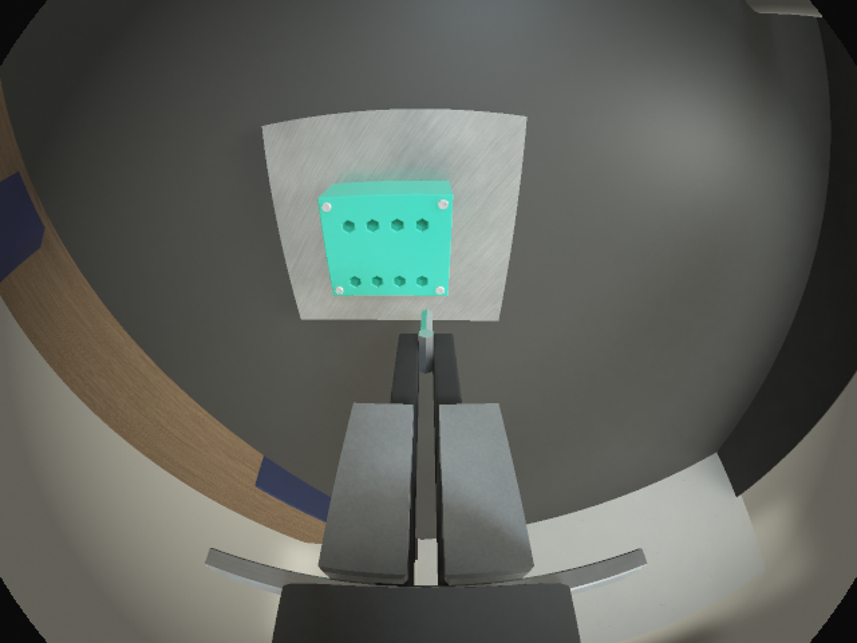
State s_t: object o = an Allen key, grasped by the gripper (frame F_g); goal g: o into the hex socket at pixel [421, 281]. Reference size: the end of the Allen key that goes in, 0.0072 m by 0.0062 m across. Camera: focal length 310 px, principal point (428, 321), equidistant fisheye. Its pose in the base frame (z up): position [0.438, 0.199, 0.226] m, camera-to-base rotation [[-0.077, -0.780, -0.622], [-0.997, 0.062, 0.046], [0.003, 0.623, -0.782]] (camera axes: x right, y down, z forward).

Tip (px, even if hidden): (426, 313)
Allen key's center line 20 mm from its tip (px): (426, 332)
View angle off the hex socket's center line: 31°
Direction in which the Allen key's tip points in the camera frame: [0.00, -0.51, 0.86]
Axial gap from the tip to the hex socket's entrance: 25.5 mm
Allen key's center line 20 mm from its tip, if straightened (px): (426, 336)
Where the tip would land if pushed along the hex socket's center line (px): (426, 290)
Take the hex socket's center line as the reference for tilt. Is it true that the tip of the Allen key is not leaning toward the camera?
Yes
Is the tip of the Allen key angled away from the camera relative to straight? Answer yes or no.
yes
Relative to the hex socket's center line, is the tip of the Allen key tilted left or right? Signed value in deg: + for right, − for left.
1
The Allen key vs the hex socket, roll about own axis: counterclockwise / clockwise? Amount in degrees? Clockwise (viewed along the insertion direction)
Unclear from this view: probably between 5° clockwise and 28° counterclockwise. A closer look or another angle would help.
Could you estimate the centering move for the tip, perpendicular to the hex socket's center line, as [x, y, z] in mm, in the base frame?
[6.4, 2.7, 0.0]
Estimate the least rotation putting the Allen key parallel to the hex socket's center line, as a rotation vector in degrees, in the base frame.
[0, -8, 0]
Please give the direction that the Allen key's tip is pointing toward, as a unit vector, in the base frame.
[-0.14, 0.00, -0.99]
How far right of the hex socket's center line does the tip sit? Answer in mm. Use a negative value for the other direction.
3.3
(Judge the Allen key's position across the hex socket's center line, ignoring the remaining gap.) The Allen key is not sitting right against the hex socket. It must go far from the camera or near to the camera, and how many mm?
Near to the camera, by 6.1 mm.
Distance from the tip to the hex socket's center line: 6.9 mm
